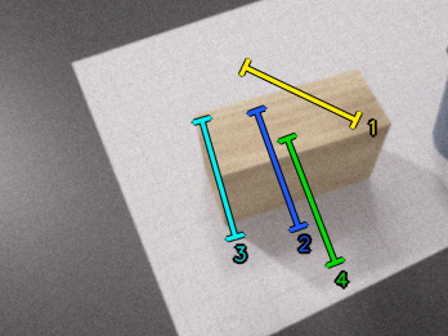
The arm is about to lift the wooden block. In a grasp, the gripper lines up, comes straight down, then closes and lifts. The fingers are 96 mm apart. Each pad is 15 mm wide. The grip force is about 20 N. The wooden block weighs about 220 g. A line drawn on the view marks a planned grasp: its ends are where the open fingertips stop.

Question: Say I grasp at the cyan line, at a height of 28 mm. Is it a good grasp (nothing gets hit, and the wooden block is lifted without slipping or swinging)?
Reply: Yes
